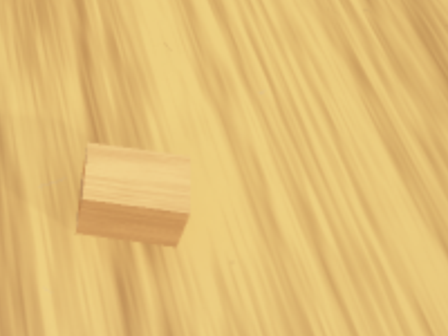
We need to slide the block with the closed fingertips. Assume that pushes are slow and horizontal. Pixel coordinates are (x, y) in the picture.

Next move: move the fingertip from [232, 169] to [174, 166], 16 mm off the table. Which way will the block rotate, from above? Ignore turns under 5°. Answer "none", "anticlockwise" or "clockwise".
anticlockwise
